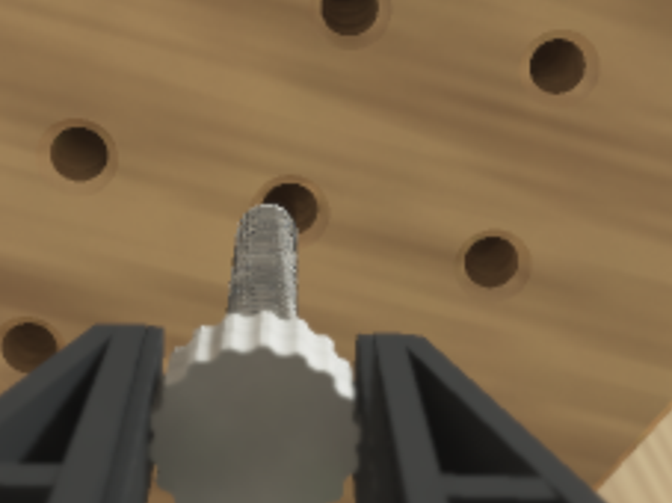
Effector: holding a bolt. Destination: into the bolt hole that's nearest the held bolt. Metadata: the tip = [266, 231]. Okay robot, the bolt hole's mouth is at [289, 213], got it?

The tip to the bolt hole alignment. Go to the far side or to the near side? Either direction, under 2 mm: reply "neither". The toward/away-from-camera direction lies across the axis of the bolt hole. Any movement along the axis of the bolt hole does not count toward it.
Far side
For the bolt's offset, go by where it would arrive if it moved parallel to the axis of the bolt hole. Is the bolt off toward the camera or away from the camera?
toward the camera
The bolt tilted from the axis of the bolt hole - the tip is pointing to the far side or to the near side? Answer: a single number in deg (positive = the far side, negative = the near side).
0
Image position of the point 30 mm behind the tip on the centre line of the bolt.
[256, 407]
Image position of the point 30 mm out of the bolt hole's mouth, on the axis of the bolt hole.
[288, 348]
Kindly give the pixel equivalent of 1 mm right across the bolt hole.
10.5
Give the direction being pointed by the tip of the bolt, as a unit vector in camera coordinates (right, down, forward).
[-0.07, -0.25, 0.97]
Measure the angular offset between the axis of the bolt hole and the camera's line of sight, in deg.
19 deg
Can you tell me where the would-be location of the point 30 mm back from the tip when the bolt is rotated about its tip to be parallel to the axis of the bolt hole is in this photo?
[256, 406]
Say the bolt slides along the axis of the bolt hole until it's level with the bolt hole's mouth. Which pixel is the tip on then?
[270, 167]
